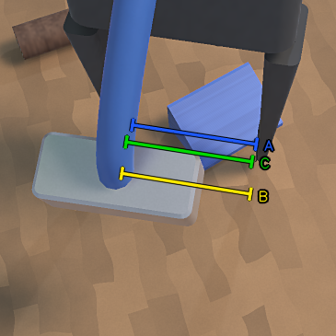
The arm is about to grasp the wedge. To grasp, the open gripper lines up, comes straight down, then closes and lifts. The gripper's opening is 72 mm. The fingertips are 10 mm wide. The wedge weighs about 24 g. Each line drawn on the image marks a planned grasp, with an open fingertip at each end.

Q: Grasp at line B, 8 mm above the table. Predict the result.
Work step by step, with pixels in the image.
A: Open fingertips: (121, 173) and (250, 194)
Way in: clear.
Between the pads: nothing. They close 17 mm to the side of it.
Answer: The fingers miss it, and close on air.
